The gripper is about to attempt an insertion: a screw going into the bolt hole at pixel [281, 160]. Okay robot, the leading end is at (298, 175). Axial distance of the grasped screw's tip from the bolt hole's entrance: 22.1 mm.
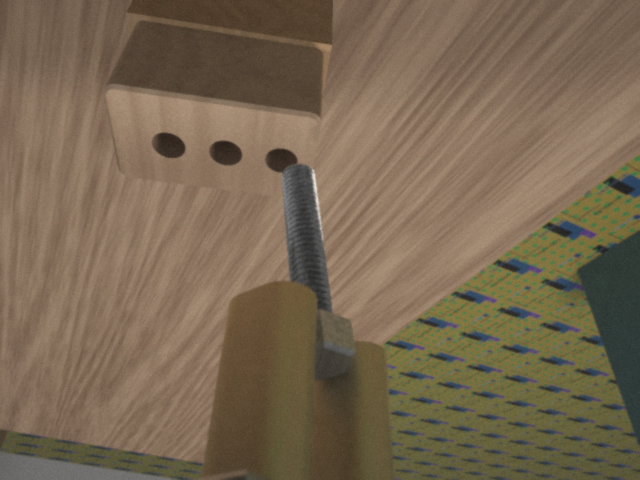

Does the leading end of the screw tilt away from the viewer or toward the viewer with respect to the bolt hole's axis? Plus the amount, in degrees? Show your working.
If it were straight, the screw would be seen about 44° from end-on
It's seen about 42° from end-on
Its rear end leans 44 - 42 = 2° toward the viewer, so its leading end points away from the viewer
Final answer: 2° away

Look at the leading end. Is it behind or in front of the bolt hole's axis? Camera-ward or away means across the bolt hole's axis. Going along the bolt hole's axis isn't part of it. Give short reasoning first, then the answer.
Leading end at (298, 175), bolt hole at (281, 160)
Gap along the axis ≈ 22.1 mm
Pushed straight in, it lands at (301, 128)
Its miss has a component of 34.7 px toward the viewer
Scale that way ≈ 2.29 px/mm
Offset = 34.7 / 2.29 = 15.2 mm
Final answer: In front

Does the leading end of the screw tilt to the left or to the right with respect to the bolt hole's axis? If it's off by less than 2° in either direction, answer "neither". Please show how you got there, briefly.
Leading end at (298, 175)
50 mm back along its center line: (313, 317)
If it were straight, that would be at (286, 321)
The difference has a component of 25.4 px to the right
At about 4.22 px/mm, that's 25.4 / 4.22 = 6.0 mm
Its rear end leans asin(6.0 / 50) = 7° that way, so its leading end points to the left
Final answer: Left

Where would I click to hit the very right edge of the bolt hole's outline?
(297, 162)

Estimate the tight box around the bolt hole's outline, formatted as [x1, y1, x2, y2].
[265, 148, 297, 172]

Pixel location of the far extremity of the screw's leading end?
(296, 186)

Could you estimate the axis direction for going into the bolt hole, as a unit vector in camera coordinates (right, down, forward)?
[0.03, -0.78, 0.63]

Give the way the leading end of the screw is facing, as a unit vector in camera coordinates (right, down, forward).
[-0.10, -0.75, 0.65]

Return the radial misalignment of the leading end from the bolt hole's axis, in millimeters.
16.2
